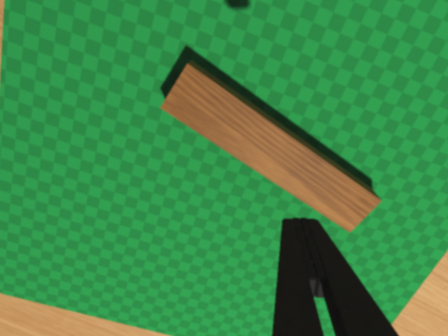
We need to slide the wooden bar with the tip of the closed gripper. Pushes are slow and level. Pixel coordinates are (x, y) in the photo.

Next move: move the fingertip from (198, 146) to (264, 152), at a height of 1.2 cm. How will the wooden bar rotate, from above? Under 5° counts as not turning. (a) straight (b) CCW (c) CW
c
